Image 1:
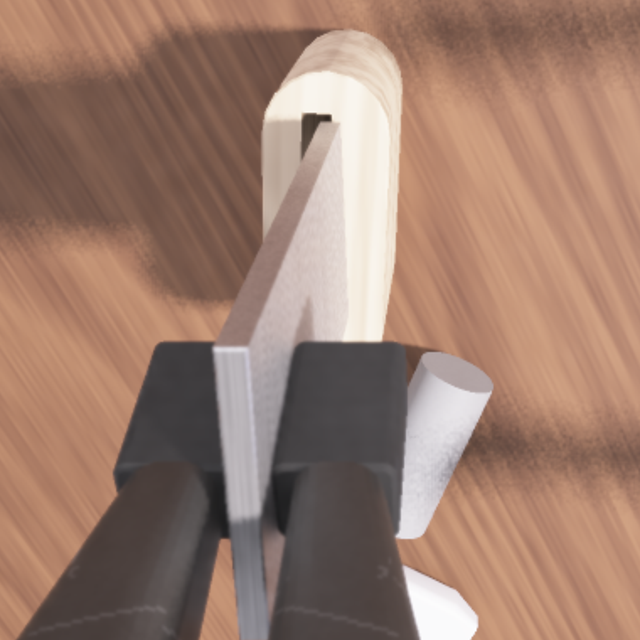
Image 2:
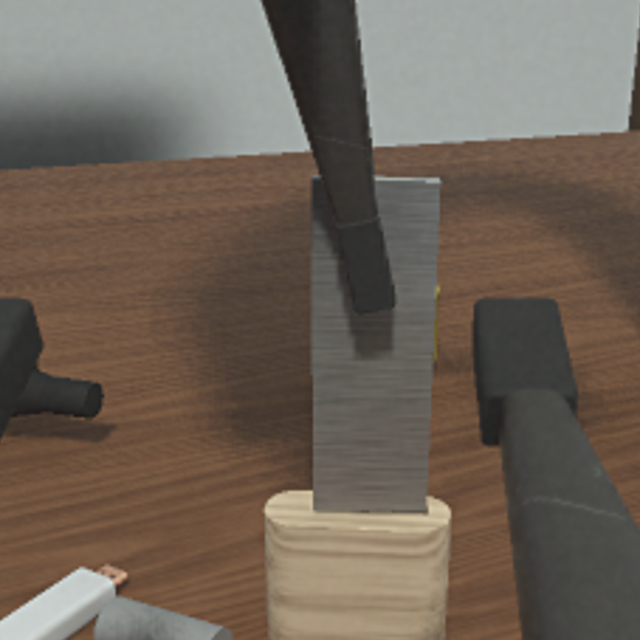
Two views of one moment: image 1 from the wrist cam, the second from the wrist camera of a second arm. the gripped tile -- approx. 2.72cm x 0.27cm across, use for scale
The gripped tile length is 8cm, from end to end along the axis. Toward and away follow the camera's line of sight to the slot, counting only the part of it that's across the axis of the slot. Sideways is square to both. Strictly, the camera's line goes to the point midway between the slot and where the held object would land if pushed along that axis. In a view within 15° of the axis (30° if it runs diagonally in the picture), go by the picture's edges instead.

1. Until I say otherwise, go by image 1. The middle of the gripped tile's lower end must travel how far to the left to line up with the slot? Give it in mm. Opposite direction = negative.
+3
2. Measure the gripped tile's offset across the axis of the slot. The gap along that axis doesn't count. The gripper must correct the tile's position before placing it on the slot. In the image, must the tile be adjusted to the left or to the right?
To the left
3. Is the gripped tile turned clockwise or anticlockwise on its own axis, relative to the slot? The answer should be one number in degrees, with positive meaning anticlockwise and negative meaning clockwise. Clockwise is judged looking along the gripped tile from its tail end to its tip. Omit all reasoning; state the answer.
+4
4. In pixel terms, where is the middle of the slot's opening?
(314, 217)
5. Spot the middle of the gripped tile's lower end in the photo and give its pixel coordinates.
(335, 221)
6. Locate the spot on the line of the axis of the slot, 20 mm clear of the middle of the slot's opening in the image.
(297, 263)
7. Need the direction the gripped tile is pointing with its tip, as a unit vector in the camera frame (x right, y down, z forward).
[0.00, -0.42, 0.91]
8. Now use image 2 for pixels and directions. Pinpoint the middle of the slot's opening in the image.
(370, 507)
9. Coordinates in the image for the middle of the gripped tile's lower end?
(370, 508)
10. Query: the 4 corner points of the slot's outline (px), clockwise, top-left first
(313, 500), (429, 505), (428, 514), (311, 508)
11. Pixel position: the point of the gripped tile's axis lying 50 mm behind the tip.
(373, 312)
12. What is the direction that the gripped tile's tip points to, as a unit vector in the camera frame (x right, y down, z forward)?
[-0.03, 0.93, 0.37]
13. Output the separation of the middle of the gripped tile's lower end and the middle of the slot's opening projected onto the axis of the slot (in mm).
1 mm
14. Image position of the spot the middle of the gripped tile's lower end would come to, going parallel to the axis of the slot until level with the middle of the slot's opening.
(369, 513)
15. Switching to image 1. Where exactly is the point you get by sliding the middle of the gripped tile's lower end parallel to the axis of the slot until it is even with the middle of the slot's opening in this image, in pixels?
(336, 218)
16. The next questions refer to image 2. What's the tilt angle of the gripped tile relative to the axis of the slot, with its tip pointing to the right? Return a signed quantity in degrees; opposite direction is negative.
0
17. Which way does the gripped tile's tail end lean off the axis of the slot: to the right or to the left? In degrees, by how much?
0°
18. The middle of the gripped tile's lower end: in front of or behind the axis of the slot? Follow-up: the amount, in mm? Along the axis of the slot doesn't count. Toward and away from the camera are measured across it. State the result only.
In front, 3 mm
